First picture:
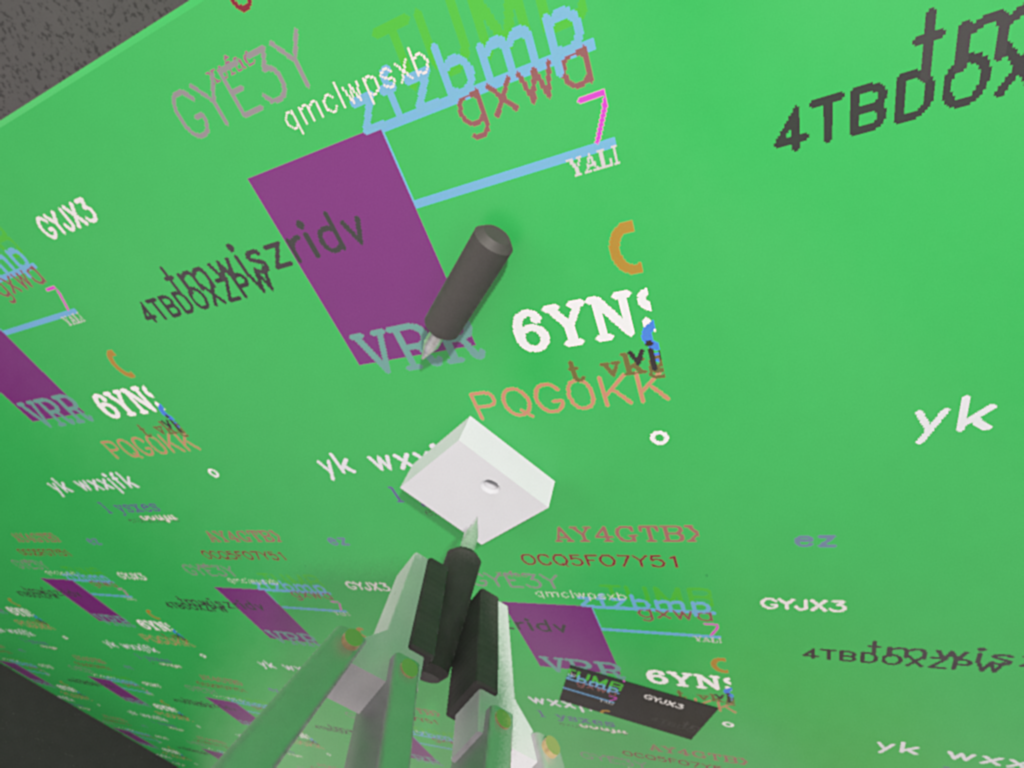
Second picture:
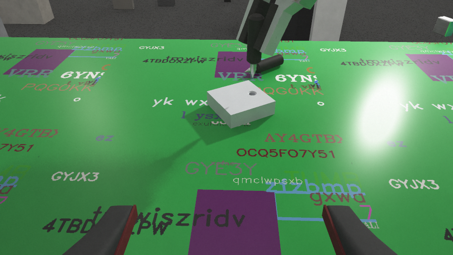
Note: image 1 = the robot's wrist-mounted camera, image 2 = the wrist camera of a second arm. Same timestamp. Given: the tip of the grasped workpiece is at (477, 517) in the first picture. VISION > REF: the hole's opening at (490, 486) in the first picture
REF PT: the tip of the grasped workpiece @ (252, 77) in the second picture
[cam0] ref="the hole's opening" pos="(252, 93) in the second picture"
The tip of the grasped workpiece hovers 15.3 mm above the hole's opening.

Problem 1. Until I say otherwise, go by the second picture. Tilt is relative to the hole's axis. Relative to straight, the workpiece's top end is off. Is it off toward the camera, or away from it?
toward
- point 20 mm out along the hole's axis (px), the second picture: (253, 73)
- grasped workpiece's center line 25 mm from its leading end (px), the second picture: (254, 50)
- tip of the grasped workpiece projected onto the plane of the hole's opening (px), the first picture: (488, 485)
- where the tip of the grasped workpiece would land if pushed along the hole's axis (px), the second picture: (251, 92)
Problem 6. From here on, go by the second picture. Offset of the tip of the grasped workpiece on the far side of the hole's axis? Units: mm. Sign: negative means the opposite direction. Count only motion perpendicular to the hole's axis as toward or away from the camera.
0.7
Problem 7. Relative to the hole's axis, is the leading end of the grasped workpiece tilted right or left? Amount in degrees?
1° left
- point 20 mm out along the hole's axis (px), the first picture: (474, 528)
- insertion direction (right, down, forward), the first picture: [0.24, -0.60, 0.76]
